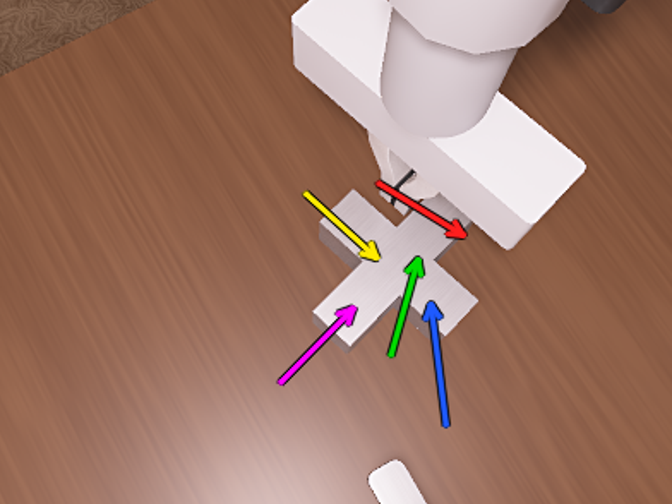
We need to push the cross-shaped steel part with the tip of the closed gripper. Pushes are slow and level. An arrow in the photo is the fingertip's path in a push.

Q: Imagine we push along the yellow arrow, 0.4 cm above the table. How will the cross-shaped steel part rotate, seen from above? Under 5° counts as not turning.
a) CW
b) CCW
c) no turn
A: c
